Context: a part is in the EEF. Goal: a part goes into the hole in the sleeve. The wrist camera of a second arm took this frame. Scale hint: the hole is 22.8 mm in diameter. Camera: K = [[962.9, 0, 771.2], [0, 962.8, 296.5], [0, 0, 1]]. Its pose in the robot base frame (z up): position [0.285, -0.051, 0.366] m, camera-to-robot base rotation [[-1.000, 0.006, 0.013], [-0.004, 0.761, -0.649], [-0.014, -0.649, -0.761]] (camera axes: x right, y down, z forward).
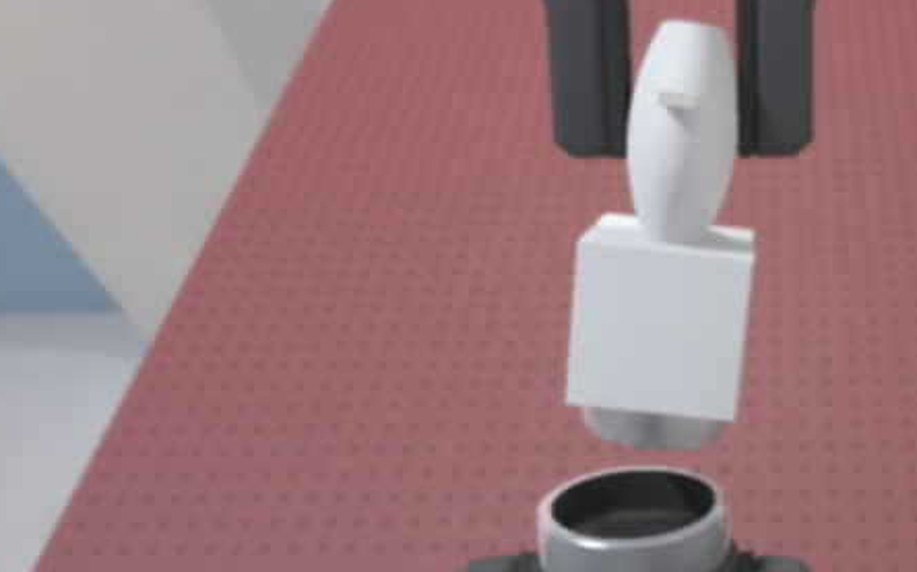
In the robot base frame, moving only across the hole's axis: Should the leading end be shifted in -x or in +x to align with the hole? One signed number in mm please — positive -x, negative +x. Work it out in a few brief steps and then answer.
Move right ≈ -3.4 mm, along [-0.99, -0.12, -0.09]
Move away from the camera ≈ -1.9 mm, along [0.15, -0.79, -0.59]
x: -3.4 × -0.99 + -1.9 × 0.15 = 3.1 mm
Final answer: -3.1
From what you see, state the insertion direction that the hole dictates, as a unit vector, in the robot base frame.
[0.00, 0.60, -0.80]
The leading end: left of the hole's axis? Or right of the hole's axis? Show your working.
Leading end at (655, 423), hole at (634, 501)
Gap along the axis ≈ 10.5 mm
Pushed straight in, it lands at (657, 494)
Its miss has a component of 24.2 px right
Scale that way ≈ 7.21 px/mm
Offset = 24.2 / 7.21 = 3.4 mm
Final answer: right
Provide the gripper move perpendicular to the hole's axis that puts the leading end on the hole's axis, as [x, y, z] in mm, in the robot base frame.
[3.0, 1.9, 1.4]
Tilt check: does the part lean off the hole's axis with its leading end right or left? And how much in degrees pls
7° left
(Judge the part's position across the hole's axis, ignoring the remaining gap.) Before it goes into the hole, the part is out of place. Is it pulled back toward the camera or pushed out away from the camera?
Pushed out
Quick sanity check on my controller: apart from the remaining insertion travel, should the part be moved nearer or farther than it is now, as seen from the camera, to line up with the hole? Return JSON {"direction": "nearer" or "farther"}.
{"direction": "nearer"}
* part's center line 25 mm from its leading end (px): (672, 247)
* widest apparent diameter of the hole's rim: 166 px
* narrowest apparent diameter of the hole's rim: 69 px
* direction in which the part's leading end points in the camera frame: [-0.12, 0.97, 0.22]
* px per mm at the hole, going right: 7.3
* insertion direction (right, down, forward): [0.01, 0.98, 0.22]
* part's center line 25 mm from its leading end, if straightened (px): (649, 245)
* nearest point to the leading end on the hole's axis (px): (631, 429)
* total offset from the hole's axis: 3.9 mm
